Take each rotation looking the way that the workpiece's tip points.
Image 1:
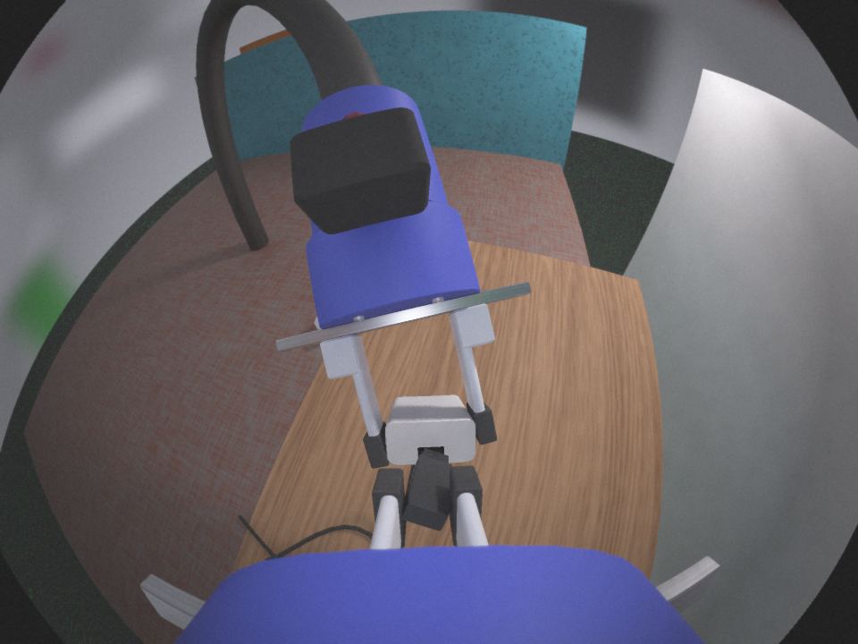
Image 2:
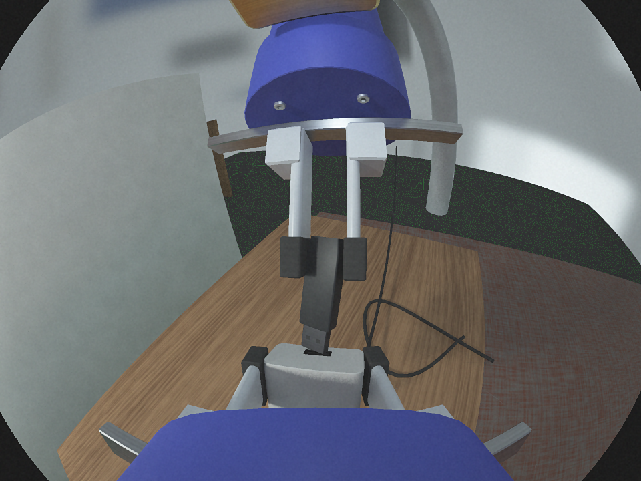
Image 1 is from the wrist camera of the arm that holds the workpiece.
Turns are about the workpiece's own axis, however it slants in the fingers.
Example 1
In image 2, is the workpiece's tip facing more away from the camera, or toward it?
away

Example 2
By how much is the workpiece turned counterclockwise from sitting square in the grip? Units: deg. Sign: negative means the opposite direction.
-21
